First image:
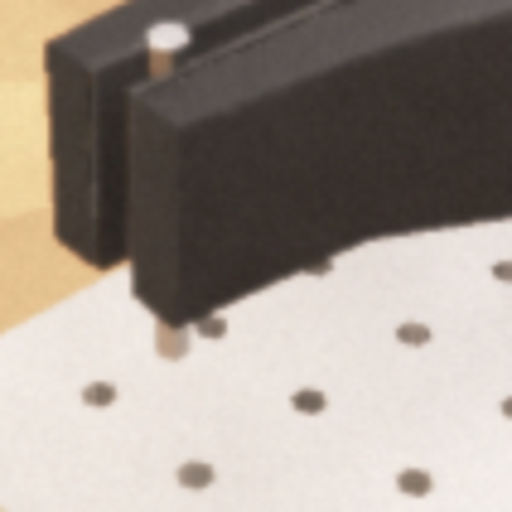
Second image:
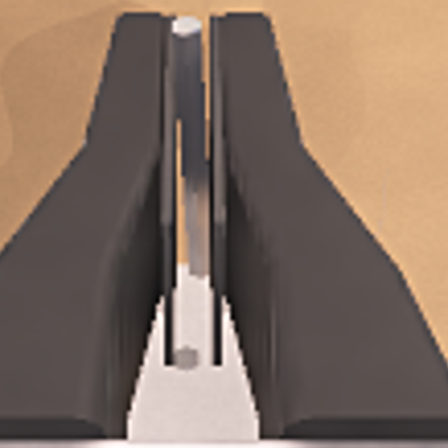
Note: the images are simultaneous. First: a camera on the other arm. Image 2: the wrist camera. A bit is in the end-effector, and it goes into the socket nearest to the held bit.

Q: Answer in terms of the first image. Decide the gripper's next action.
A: Tilt the bit's tail end 2 deg away from the camera, pivoting on its leading end. Shift the bit 2.0 mm right and 1.0 mm toward the camera. Then push it straight in.
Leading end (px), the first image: [172, 350]
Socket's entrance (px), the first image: [195, 475]
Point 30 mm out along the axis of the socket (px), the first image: [197, 203]
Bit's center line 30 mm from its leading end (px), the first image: [167, 50]
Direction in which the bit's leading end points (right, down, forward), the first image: [-0.02, 0.72, 0.69]
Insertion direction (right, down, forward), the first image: [-0.03, 0.75, 0.66]
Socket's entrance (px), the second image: [186, 358]
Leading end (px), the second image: [201, 269]
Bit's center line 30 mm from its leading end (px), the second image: [186, 37]
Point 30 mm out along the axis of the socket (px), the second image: [178, 164]
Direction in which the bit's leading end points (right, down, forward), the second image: [0.05, 0.78, 0.62]
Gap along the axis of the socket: 13.9 mm
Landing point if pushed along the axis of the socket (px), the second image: [203, 352]
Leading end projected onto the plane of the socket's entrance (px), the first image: [172, 466]
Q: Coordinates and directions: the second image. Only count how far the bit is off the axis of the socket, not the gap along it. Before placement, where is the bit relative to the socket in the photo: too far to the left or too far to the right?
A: It's too far to the right.
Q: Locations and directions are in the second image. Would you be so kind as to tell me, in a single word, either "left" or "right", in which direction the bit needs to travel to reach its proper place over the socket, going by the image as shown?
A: left
